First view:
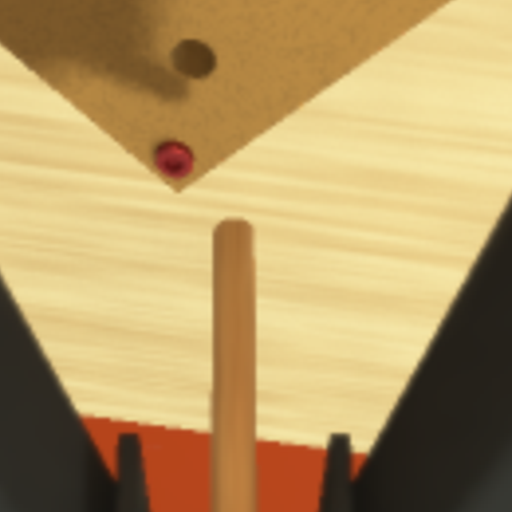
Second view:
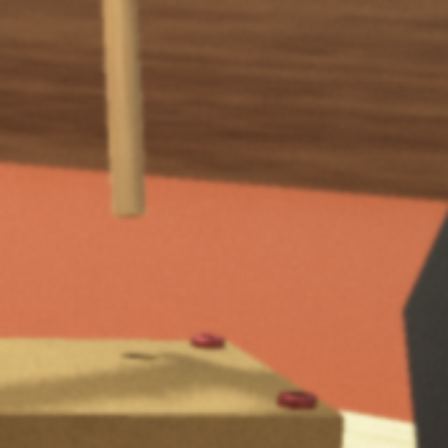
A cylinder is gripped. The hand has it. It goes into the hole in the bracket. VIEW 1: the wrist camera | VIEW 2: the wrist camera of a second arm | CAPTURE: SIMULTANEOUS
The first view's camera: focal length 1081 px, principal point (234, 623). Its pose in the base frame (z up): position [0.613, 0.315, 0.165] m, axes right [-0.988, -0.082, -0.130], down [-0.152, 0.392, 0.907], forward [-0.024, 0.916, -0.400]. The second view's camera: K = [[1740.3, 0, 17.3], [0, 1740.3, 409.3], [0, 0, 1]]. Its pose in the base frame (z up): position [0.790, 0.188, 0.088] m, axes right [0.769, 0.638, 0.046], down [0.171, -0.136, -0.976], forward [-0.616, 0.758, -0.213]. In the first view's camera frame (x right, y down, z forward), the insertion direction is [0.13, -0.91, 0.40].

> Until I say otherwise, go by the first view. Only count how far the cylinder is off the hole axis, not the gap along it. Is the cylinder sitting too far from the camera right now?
Yes
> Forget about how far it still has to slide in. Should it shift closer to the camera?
Yes
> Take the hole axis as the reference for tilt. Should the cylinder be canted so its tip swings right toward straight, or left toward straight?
Right
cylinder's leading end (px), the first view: (234, 230)
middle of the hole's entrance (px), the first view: (193, 60)
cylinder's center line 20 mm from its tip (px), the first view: (233, 351)
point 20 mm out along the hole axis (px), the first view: (170, 168)
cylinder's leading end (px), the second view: (129, 217)
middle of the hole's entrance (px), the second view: (140, 355)
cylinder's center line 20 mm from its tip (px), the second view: (124, 97)
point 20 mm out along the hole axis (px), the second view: (148, 235)
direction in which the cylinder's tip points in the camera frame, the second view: [0.05, 0.99, 0.13]
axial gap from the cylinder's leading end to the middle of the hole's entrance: 22 mm
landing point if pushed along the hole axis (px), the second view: (121, 343)
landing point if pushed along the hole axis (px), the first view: (253, 114)
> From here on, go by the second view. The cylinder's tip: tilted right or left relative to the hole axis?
right
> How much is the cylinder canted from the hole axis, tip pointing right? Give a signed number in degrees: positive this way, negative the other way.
6
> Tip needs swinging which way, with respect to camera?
Away from the camera.
